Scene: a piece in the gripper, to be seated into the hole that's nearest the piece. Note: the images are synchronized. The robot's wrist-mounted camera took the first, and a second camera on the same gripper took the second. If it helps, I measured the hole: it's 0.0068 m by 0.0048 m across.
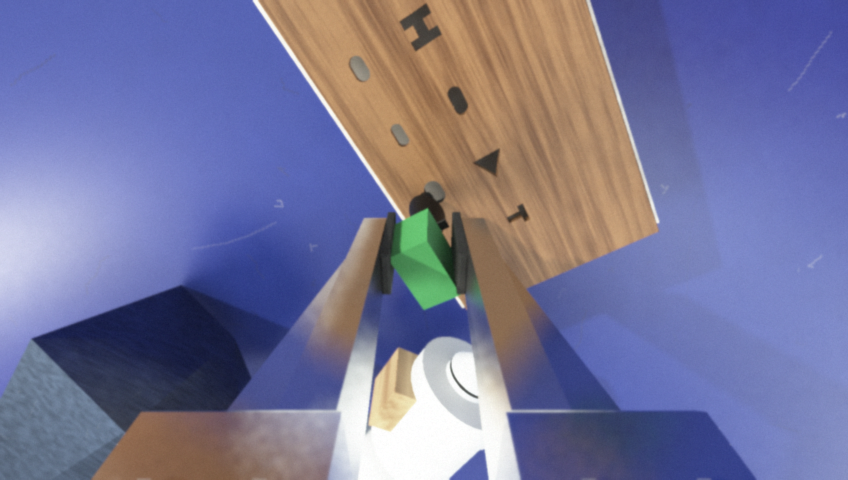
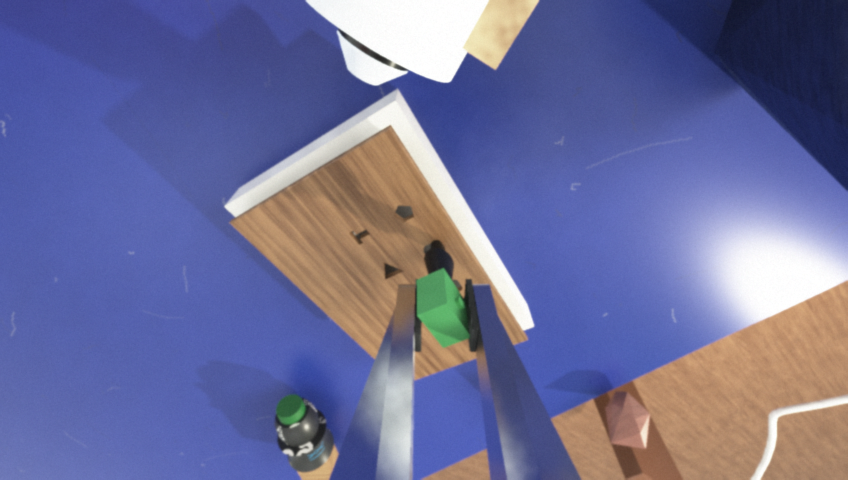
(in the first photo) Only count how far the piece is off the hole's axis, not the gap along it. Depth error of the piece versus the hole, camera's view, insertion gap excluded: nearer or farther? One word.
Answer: farther

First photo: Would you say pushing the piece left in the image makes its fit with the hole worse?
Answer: Yes

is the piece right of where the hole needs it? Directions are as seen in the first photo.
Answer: no

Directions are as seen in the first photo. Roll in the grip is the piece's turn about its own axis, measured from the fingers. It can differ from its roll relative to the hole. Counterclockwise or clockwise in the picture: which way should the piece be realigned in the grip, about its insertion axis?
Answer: clockwise

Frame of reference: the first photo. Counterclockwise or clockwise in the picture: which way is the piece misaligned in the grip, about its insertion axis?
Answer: counterclockwise
